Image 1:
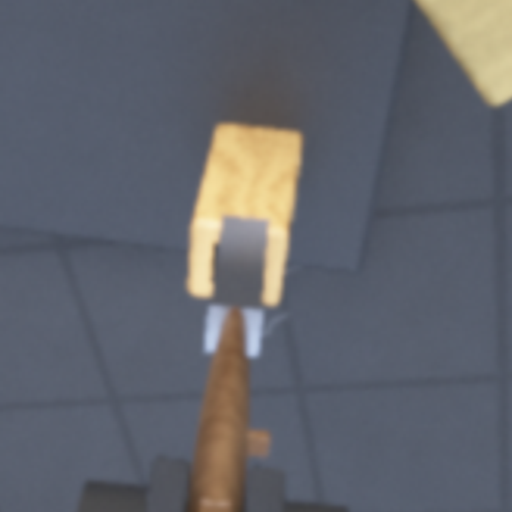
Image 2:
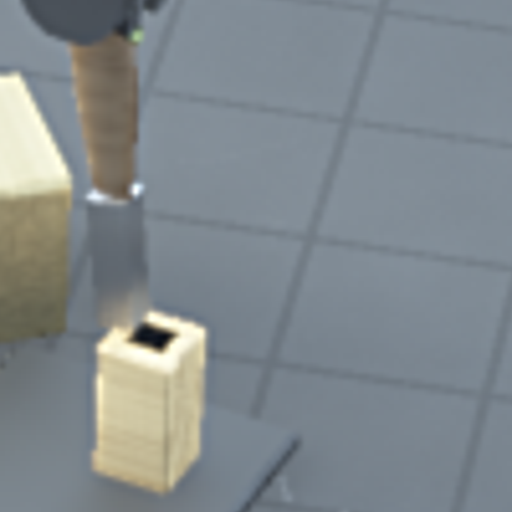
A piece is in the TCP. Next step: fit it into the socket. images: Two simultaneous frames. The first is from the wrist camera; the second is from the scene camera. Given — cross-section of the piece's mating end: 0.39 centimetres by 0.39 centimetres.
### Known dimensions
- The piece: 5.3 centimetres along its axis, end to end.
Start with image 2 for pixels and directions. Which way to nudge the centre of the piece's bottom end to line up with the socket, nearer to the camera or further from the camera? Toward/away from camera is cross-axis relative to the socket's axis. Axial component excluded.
Nearer
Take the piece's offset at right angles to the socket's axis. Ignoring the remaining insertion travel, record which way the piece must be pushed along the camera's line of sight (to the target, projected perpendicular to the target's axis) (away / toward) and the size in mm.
Toward, 1.8 mm
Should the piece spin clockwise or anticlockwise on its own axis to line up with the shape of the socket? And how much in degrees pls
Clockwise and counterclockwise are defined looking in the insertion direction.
0 deg
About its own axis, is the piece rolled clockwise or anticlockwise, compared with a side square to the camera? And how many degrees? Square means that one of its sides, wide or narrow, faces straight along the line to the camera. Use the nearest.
Hard to tell from this view: probably between 41 deg clockwise and 8 deg anticlockwise. A closer look or another angle would help.
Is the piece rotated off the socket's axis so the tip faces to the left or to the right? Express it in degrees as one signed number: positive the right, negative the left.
6
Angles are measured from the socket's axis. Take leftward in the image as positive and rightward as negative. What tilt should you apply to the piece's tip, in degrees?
6°
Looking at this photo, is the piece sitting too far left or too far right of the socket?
It's sitting too far left.
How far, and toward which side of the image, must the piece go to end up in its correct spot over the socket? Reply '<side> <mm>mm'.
right 2.8mm
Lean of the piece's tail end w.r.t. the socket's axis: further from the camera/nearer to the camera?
Further
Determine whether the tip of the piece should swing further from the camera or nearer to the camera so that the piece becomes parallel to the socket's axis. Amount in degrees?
6 deg further
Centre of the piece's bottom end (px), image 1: (243, 237)
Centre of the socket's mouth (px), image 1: (236, 265)
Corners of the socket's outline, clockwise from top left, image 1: (212, 241), (263, 248), (258, 289), (209, 282)
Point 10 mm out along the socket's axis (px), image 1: (220, 343)
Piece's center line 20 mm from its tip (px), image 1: (228, 376)
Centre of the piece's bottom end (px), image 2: (123, 321)
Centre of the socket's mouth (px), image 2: (152, 337)
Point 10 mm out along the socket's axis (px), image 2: (156, 254)
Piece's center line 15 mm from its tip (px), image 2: (113, 185)
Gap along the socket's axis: 0.5 mm
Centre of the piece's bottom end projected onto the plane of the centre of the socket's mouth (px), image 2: (123, 325)
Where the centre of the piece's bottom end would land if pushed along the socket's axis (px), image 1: (244, 233)
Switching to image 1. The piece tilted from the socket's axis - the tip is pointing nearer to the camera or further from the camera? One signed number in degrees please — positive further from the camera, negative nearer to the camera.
8
